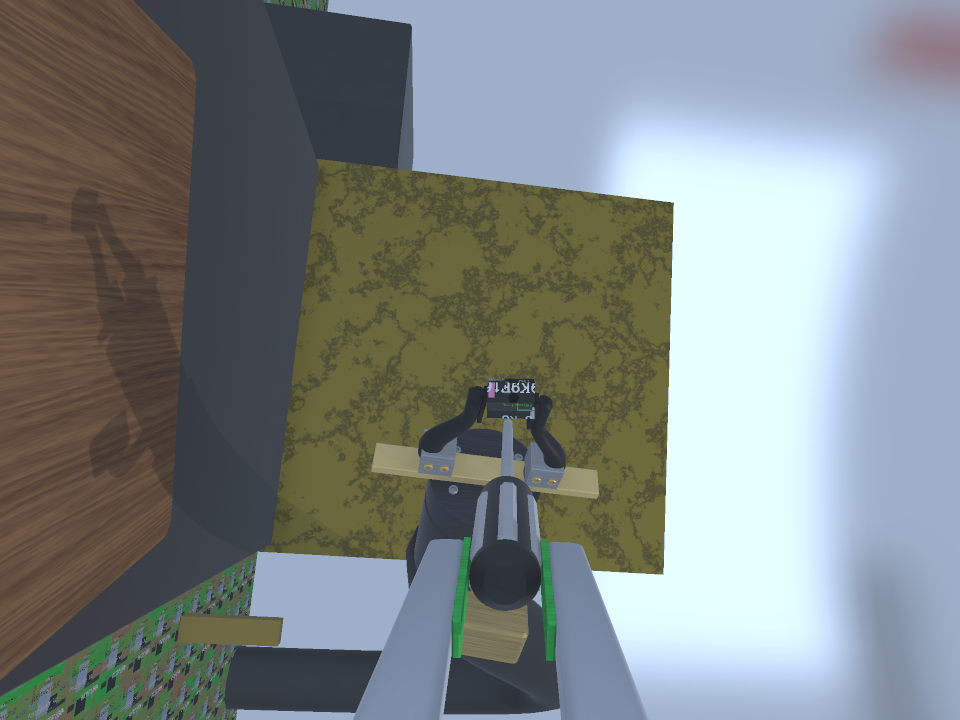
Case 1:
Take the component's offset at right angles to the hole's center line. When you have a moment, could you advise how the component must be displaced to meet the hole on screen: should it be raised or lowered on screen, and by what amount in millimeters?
Raised, 7.2 mm
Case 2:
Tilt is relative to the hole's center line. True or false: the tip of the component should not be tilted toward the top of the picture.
True
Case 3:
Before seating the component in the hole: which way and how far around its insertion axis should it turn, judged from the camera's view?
clockwise 19°
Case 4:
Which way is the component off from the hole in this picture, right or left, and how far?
Left, 2.2 mm
